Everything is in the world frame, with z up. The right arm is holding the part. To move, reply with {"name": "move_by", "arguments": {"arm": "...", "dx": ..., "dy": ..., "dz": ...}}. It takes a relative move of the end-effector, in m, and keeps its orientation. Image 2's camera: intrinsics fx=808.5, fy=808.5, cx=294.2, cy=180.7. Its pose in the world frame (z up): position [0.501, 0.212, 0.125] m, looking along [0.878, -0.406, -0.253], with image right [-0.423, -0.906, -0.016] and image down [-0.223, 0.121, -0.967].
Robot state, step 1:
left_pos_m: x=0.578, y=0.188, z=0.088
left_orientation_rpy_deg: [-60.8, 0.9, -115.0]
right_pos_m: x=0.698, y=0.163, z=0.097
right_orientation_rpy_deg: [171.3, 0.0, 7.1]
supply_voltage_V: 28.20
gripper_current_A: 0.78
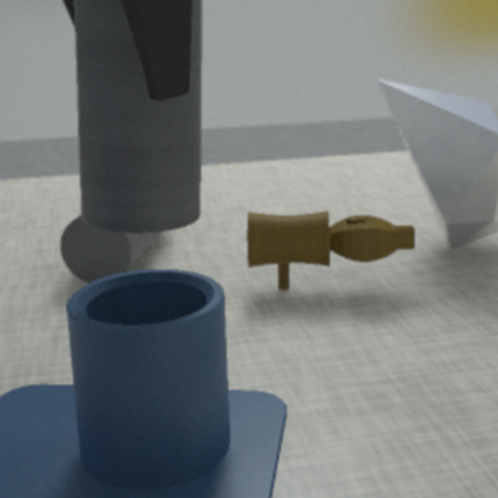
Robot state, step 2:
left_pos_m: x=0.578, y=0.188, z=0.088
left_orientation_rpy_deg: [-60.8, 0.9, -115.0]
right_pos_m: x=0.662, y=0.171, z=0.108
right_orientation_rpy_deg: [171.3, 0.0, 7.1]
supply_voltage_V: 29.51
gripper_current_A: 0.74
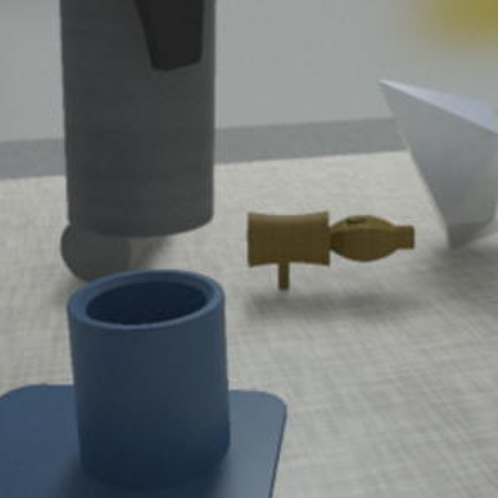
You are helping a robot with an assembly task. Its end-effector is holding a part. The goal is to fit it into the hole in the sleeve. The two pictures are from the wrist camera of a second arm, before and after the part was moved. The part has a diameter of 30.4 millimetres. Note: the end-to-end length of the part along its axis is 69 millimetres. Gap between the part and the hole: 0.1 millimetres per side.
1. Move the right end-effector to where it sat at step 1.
{"name": "move_by", "arguments": {"arm": "right", "dx": 0.036, "dy": -0.008, "dz": -0.011}}
